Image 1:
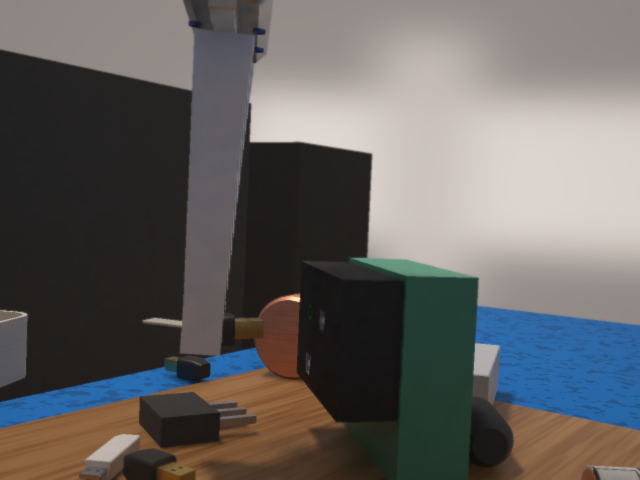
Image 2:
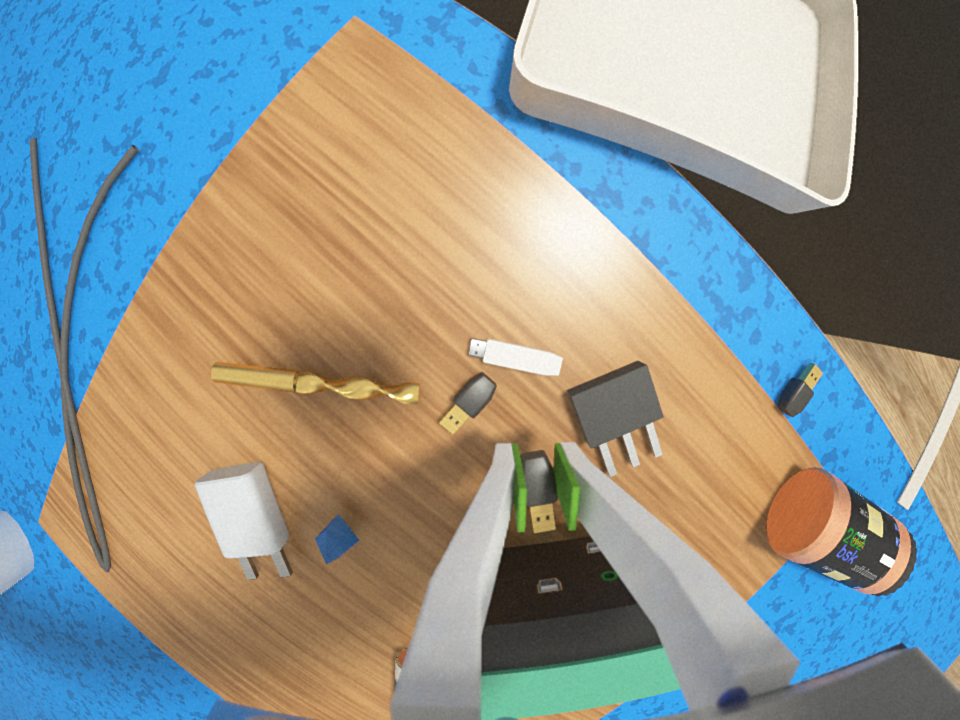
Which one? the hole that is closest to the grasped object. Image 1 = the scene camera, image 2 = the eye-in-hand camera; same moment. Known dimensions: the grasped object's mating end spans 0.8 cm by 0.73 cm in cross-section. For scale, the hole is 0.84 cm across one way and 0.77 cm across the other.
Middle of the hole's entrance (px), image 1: (322, 321)
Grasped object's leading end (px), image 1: (261, 328)
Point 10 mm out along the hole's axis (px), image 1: (298, 320)
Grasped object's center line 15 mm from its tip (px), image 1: (225, 329)
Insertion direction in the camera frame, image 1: [0.98, 0.03, 0.22]
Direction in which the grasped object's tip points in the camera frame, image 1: [0.96, 0.00, 0.26]
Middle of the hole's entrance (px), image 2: (549, 585)
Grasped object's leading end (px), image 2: (543, 527)
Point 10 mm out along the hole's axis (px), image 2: (547, 564)
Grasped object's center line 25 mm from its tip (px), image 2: (534, 466)
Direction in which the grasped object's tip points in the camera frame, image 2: [0.17, 0.98, 0.12]
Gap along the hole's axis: 25 mm
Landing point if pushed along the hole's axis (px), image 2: (548, 580)
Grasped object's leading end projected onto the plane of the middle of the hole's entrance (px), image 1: (321, 328)

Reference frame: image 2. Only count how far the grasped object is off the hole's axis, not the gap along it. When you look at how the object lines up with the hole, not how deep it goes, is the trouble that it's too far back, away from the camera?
Yes

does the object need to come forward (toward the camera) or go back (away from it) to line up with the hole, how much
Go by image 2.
forward, 3 mm

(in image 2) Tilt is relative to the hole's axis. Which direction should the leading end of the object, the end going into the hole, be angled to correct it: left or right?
left
